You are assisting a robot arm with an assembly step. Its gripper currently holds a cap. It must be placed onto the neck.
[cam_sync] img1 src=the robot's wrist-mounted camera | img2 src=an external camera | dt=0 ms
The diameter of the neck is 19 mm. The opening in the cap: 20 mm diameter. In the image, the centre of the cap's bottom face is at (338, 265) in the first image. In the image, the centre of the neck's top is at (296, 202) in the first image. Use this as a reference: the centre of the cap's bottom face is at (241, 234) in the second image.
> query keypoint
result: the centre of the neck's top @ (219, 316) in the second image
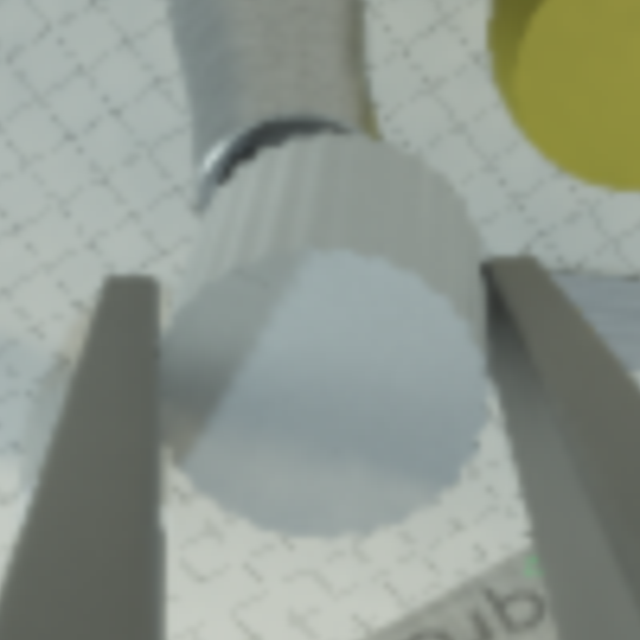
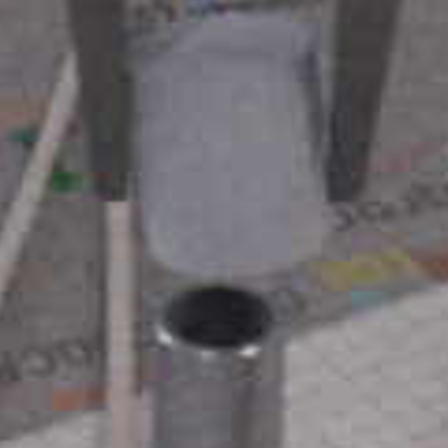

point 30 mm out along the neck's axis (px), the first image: (321, 362)
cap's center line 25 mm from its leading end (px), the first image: (320, 384)
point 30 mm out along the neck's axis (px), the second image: (223, 129)
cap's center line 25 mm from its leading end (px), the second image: (219, 66)
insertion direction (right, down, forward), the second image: [0.01, 0.84, 0.55]
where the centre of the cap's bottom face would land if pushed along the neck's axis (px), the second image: (239, 316)
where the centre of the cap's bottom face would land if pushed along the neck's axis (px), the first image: (325, 199)
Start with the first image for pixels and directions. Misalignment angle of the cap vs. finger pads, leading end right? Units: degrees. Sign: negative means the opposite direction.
8
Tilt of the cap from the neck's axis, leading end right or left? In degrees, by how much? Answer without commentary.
right, 7°
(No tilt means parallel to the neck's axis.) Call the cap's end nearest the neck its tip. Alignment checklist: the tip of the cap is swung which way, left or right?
right
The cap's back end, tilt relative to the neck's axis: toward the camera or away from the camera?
toward
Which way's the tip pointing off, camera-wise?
Away from the camera.
